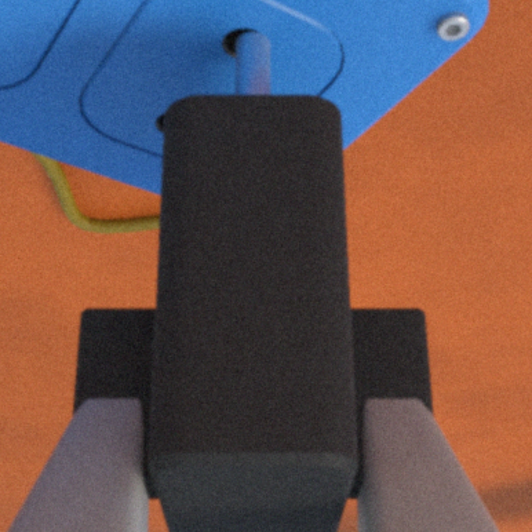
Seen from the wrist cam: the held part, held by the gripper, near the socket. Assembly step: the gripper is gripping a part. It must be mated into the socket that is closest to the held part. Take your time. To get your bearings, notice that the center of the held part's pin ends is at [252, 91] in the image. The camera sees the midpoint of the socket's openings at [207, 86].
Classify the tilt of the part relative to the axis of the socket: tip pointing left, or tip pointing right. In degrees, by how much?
0°
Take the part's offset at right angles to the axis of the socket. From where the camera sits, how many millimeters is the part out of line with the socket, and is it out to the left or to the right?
6.2 mm, to the right
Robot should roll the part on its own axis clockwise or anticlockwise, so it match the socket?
clockwise
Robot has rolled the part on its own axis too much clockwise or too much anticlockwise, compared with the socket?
anticlockwise
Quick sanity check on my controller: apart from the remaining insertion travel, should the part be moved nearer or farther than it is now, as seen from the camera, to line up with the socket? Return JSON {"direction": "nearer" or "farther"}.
{"direction": "nearer"}
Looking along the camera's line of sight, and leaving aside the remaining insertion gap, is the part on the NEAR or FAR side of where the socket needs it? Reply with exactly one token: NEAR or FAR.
FAR
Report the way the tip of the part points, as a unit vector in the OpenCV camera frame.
[0.00, -0.91, 0.41]
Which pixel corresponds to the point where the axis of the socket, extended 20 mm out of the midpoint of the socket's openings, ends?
[204, 211]
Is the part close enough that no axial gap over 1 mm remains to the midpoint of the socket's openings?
Yes
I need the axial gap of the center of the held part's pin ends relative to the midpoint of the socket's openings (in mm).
0.1 mm
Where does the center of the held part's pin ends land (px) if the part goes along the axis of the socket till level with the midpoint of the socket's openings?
[252, 90]
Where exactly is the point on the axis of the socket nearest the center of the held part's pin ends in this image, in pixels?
[207, 87]
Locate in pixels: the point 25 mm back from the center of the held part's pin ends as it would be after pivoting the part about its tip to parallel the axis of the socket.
[252, 249]
